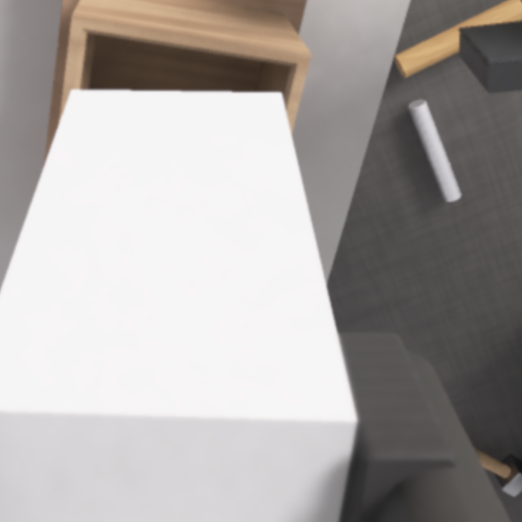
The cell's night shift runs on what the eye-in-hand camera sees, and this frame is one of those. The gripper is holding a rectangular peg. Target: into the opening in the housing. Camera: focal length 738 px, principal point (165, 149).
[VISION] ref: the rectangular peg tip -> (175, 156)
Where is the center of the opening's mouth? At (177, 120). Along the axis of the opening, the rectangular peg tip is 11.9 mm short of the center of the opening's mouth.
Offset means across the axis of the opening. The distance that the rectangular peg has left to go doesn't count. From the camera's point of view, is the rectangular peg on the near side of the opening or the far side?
The far side.
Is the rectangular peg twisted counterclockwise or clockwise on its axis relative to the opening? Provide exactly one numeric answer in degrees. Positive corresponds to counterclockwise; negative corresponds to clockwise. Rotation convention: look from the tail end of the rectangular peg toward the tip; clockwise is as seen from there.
9
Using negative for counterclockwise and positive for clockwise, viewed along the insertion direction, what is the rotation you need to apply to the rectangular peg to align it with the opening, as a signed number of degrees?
+9°
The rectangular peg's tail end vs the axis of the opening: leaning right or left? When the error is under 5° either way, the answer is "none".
none
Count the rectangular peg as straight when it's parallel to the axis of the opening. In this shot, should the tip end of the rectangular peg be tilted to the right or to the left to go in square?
It should be tilted to the left.
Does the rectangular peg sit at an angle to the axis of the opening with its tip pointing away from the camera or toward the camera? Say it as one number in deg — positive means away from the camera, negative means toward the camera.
-7
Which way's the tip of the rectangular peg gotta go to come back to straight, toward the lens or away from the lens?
Away
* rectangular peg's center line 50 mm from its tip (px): (166, 329)
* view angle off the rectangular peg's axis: 30°
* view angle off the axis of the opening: 21°
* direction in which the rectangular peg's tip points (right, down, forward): [0.04, -0.49, 0.87]
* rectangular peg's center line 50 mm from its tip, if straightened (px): (180, 296)
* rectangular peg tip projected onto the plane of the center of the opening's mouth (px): (174, 134)
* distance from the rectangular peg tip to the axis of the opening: 0.32 cm
